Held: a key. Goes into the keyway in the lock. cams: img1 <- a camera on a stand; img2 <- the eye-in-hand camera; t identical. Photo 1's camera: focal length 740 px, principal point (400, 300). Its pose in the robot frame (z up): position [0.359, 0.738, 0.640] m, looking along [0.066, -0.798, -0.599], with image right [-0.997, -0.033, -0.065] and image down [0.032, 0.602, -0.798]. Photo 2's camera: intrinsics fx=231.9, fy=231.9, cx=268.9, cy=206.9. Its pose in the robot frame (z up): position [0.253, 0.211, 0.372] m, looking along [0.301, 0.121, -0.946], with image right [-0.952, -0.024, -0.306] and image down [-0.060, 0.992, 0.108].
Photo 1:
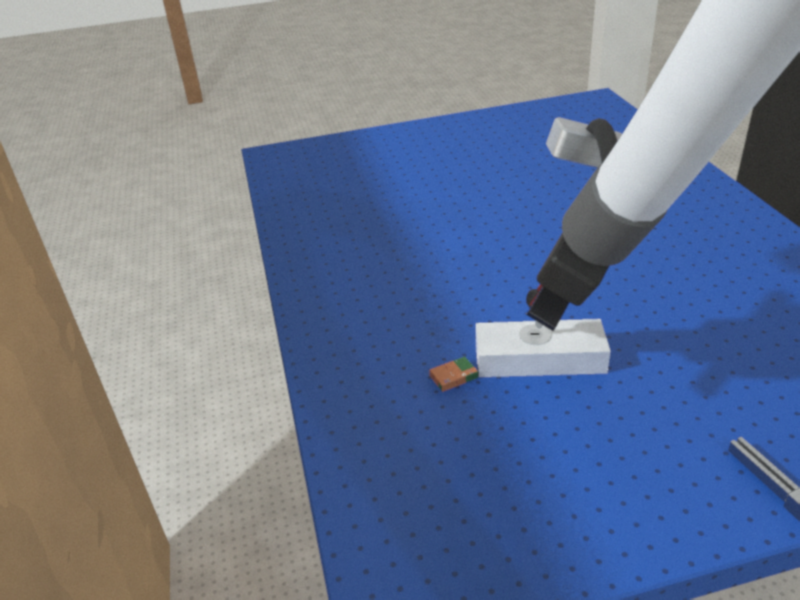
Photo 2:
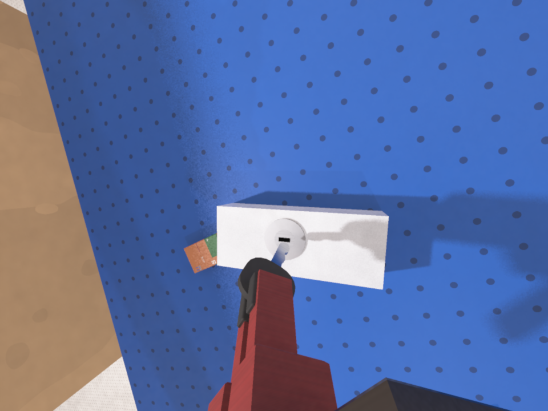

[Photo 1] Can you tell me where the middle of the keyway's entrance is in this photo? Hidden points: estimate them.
(534, 334)
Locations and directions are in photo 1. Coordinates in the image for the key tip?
(539, 327)
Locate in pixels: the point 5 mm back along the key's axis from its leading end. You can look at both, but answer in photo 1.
(539, 324)
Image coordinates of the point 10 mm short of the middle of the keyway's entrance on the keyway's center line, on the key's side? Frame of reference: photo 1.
(535, 324)
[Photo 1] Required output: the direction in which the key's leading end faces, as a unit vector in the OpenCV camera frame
[0.08, 0.60, 0.80]
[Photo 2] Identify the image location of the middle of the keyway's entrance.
(284, 239)
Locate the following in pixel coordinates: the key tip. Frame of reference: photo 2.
(286, 244)
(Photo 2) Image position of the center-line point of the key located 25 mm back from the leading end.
(273, 270)
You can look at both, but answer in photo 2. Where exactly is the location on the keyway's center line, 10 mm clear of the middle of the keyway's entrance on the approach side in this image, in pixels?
(280, 243)
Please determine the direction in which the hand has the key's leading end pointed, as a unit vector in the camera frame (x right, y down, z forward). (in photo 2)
[0.31, -0.38, 0.87]
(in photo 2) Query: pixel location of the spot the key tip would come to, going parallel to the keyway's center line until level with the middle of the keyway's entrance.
(288, 241)
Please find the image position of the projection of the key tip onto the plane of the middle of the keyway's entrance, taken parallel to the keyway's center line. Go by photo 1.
(538, 334)
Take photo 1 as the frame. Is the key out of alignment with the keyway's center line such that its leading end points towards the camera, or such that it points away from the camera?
Away
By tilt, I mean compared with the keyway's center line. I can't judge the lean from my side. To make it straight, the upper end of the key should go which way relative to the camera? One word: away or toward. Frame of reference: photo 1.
away
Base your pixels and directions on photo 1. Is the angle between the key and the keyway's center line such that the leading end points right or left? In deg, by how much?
Left, 2°
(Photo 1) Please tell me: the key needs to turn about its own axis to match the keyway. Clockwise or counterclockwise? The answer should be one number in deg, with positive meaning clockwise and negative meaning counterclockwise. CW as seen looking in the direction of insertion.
-30
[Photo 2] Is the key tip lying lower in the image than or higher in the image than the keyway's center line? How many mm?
Lower, 0.8 mm
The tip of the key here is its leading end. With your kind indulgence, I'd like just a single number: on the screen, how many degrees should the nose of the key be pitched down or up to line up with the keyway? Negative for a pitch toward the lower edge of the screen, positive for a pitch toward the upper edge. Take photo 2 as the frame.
-16°
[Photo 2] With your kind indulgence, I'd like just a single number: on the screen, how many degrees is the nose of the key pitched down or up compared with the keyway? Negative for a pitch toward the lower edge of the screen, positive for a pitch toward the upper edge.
+16°
